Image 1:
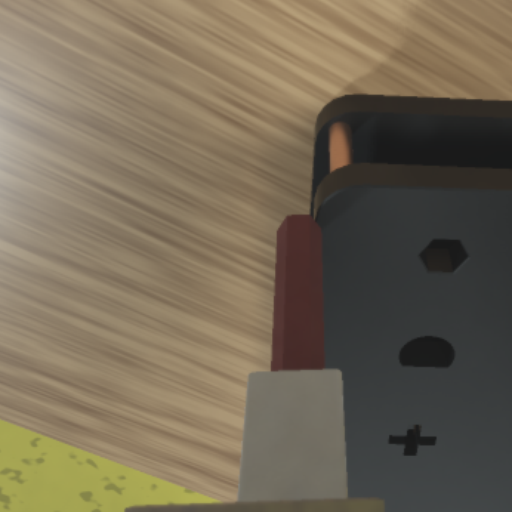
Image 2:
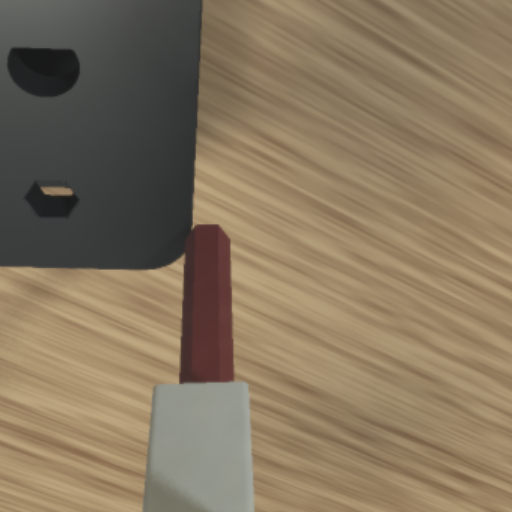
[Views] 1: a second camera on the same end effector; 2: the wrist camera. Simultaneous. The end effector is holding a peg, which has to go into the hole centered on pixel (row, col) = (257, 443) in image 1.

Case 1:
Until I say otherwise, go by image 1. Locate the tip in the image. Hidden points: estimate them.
[299, 229]

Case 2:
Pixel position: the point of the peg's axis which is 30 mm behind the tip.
[298, 349]

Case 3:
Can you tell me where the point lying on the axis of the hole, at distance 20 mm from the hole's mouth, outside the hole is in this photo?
[458, 332]

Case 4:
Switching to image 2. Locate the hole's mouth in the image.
[51, 200]

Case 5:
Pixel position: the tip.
[207, 239]

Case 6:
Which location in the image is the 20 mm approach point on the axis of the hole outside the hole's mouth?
[33, 274]

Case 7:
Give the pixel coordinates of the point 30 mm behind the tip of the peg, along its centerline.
[206, 361]

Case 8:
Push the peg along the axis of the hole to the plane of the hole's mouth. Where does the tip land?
[207, 233]

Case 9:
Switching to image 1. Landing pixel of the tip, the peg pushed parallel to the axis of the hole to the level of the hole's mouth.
[299, 224]

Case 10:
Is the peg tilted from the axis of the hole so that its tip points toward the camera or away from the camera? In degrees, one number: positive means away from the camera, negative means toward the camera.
0

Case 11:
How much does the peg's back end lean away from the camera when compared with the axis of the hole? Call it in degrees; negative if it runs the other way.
0

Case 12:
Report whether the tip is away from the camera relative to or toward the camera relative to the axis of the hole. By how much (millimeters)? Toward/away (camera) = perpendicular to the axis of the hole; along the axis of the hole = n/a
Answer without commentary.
toward, 11.7 mm

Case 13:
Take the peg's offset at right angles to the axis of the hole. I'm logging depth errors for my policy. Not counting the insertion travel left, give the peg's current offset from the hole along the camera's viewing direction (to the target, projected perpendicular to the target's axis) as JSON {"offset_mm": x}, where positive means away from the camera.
{"offset_mm": -11.7}

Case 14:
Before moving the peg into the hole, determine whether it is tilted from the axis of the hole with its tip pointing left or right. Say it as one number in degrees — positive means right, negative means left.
-1

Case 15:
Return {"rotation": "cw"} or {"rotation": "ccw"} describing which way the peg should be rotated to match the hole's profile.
{"rotation": "cw"}

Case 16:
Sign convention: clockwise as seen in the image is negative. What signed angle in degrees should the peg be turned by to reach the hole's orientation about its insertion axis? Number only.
-5
